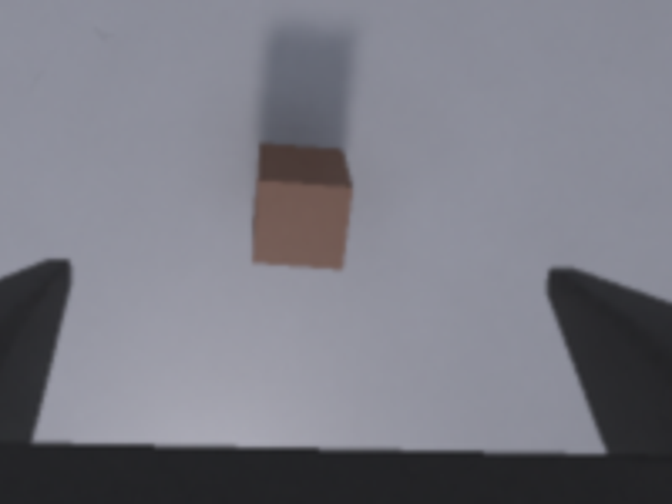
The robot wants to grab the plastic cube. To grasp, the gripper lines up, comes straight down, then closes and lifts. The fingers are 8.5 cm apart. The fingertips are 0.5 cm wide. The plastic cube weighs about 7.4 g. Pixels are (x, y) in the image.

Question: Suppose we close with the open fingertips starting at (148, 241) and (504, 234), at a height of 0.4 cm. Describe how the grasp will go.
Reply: It's held firmly, and lifts cleanly.
